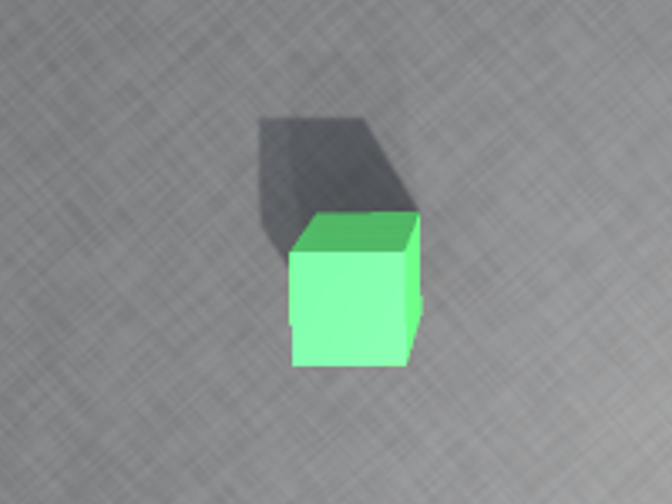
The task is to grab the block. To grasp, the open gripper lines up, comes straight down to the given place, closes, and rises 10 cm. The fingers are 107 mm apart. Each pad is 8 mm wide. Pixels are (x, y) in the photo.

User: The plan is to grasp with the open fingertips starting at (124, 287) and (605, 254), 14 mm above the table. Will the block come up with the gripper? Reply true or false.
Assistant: true
